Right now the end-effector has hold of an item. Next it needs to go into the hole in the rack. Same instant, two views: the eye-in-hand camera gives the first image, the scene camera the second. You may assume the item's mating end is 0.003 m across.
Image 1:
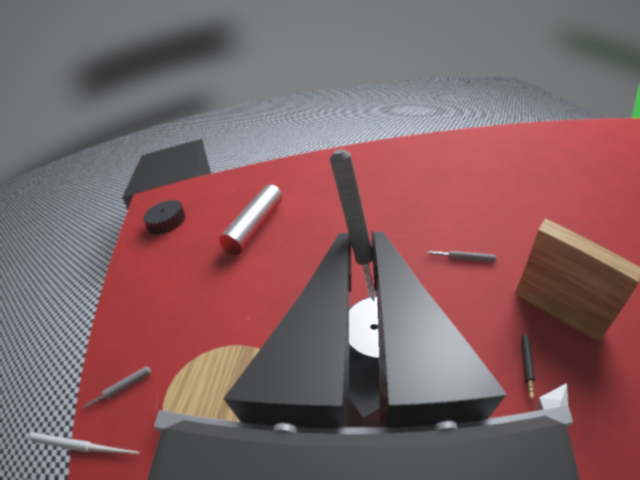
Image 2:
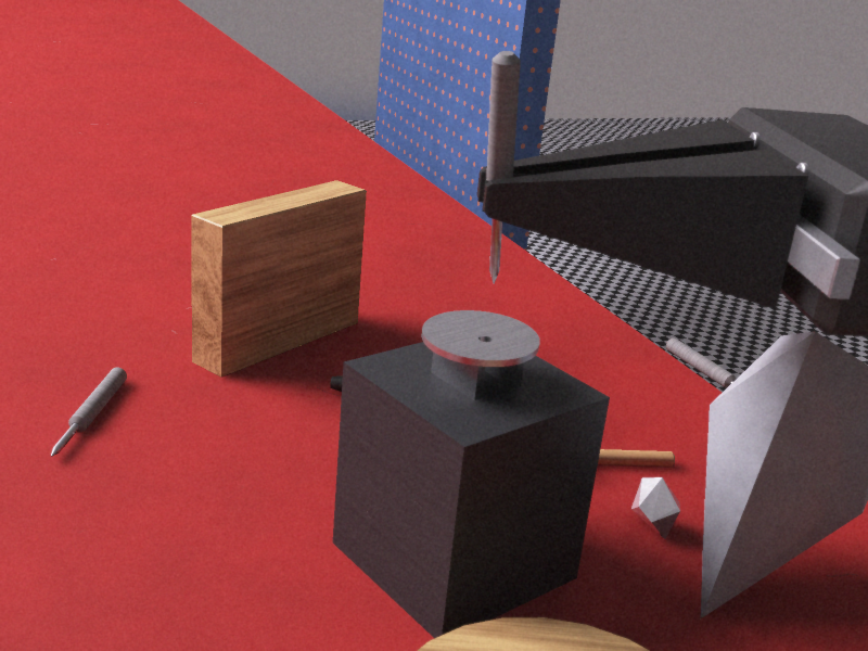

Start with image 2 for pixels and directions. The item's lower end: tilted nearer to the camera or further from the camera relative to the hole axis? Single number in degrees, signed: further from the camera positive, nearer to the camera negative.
10
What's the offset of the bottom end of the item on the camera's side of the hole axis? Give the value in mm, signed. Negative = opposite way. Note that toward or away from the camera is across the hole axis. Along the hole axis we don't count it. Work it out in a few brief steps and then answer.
Image 2: lower end at [493, 283], hole at [485, 339]
Image 1: lower end at [373, 302], hole at [373, 326]
Let g be the gap along the axis, d the offset away from image 2's camera, and s the offset to the right in image 2
s ≈ 0.5 mm
In image 2 it looks 16.8 mm out along the axis: 0.91 g + 0.41 d = 16.8
In image 1 it looks -0.4 mm across the axis (right is positive): 0.99 d - 0.13 s = -0.4
Solving: g = 18.6 mm, d = -0.3 mm
So: 0.3
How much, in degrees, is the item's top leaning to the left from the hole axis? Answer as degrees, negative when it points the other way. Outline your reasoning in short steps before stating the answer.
Lower end at [493, 283]
50 mm back along its center line: [502, 125]
If it were straight, that would be at [514, 116]
The difference has a component of 10.5 px to the left
At about 3.65 px/mm, that's 10.5 / 3.65 = 2.9 mm
Its top leans asin(2.9 / 50) = 3° that way, so its lower end points to the right
So: 3
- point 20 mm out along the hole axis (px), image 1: [374, 299]
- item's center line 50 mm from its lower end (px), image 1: [351, 203]
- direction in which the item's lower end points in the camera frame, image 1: [0.25, 0.81, 0.53]
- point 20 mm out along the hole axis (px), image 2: [492, 278]
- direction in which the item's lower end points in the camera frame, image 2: [-0.01, 0.83, 0.56]
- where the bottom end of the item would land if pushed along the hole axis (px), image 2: [486, 339]
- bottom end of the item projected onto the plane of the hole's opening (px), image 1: [373, 327]
